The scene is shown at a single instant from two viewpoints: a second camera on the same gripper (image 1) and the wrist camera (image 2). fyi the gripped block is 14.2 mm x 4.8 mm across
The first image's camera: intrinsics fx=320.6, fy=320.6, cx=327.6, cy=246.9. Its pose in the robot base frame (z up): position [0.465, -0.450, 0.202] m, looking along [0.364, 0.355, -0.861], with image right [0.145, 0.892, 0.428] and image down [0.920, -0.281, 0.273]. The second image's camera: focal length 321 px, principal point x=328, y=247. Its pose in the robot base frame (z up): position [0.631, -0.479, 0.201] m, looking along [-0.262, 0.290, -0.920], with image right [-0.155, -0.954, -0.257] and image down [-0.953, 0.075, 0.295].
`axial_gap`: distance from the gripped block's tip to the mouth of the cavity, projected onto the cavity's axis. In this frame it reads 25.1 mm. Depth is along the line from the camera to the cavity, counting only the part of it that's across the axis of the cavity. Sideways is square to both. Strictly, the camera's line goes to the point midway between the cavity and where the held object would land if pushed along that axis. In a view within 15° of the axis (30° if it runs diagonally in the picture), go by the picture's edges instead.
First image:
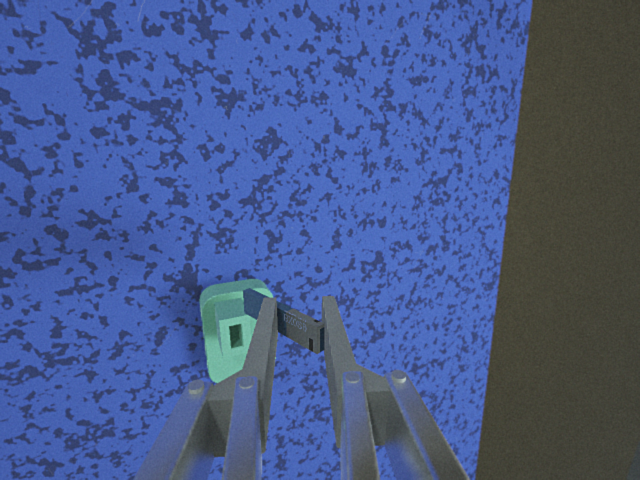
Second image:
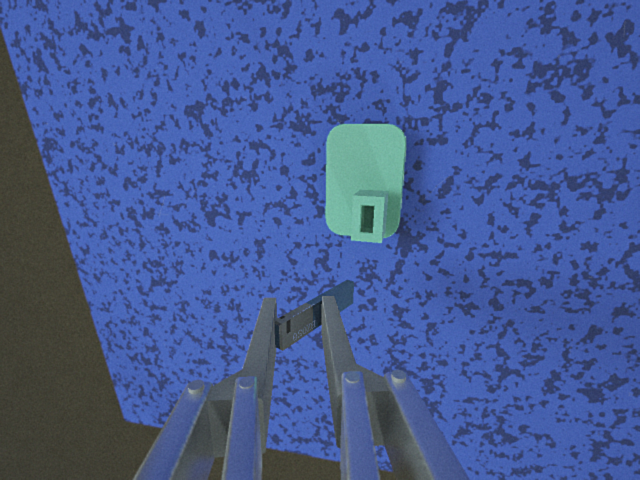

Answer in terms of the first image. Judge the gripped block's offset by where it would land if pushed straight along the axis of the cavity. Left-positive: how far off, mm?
-13.8 mm
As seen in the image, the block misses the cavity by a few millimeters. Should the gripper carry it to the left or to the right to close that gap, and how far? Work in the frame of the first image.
To the left, 13.8 mm
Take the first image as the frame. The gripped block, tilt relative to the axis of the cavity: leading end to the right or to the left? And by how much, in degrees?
left, 22 degrees
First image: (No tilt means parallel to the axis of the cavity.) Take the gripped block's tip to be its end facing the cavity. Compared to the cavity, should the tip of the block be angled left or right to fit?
Right.
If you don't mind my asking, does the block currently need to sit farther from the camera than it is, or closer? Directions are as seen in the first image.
farther
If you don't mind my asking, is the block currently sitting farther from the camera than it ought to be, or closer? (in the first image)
closer
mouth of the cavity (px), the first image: x=236, y=336
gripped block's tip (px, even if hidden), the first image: x=246, y=300
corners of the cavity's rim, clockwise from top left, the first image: x=229, y=326, x=241, y=324, x=242, y=346, x=231, y=349
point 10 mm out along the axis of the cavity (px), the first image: x=238, y=344
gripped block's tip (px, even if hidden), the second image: x=351, y=290
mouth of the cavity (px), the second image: x=367, y=219
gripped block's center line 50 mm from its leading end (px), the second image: x=292, y=327
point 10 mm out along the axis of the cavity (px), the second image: x=364, y=223
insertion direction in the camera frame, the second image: [0.26, -0.29, 0.92]
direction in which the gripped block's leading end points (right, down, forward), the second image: [0.61, -0.24, 0.75]
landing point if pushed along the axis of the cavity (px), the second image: x=358, y=275
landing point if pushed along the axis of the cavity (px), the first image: x=238, y=283
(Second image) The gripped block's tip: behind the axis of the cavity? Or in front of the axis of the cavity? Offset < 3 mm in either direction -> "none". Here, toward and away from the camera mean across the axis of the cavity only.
behind
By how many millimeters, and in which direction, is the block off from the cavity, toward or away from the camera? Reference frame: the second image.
36.4 mm away from the camera
